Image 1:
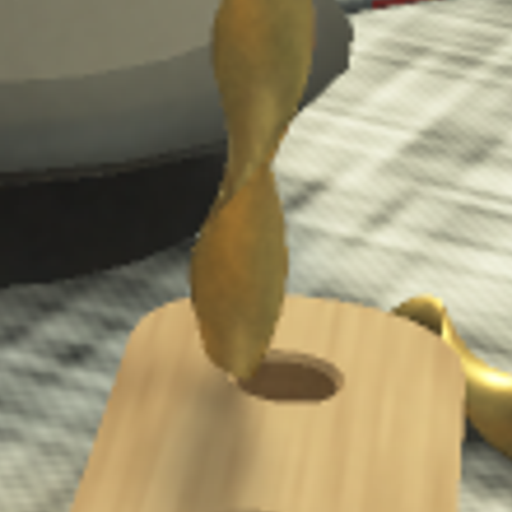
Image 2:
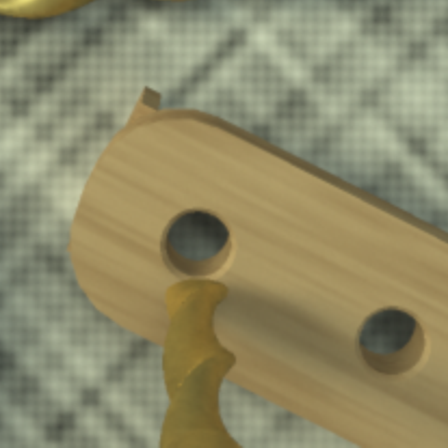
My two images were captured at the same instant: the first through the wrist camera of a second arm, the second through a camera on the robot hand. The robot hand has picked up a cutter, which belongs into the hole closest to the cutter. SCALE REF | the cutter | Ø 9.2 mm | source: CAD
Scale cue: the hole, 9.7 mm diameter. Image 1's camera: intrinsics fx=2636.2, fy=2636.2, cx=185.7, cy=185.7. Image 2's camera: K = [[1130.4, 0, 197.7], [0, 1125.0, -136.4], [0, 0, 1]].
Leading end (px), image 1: [229, 356]
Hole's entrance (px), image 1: [286, 376]
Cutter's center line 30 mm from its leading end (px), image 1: [260, 56]
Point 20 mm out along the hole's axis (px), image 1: [306, 181]
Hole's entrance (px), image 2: [198, 245]
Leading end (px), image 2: [197, 292]
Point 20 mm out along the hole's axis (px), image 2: [198, 297]
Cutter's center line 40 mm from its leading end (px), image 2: [201, 427]
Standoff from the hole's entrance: 2.5 mm
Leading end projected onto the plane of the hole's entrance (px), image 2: [197, 286]
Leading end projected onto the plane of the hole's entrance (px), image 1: [227, 380]
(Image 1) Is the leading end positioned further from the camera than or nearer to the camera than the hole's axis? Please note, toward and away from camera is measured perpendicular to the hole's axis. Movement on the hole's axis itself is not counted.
Nearer
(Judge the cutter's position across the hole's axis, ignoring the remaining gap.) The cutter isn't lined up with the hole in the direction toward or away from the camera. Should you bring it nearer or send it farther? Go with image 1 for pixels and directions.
Farther
